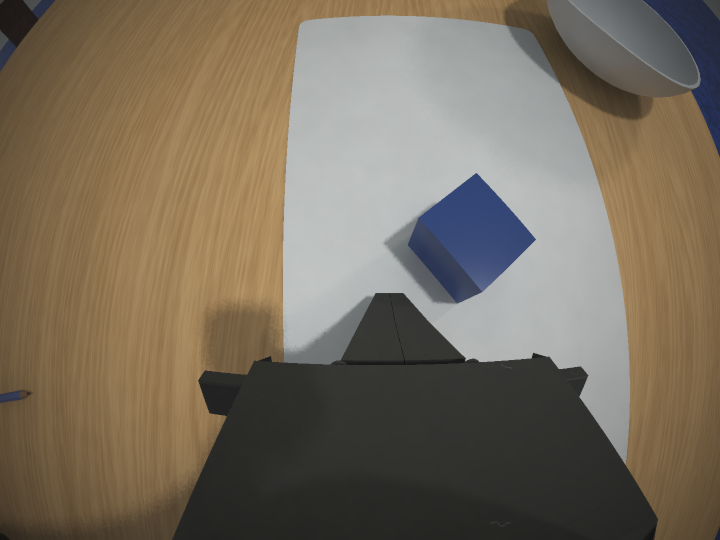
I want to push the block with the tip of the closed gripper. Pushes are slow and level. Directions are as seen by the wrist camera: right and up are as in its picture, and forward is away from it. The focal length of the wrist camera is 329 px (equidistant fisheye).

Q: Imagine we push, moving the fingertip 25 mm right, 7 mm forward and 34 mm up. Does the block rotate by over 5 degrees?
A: Yes.

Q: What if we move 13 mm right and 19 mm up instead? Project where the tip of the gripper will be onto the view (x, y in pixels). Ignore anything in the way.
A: (416, 257)
